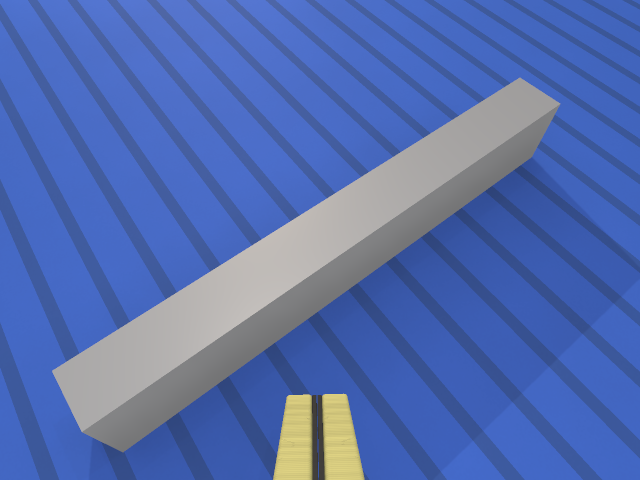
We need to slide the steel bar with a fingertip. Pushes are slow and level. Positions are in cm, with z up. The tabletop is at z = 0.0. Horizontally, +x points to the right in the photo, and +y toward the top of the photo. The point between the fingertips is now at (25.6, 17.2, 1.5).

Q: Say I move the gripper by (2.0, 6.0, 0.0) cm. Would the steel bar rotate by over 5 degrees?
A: No
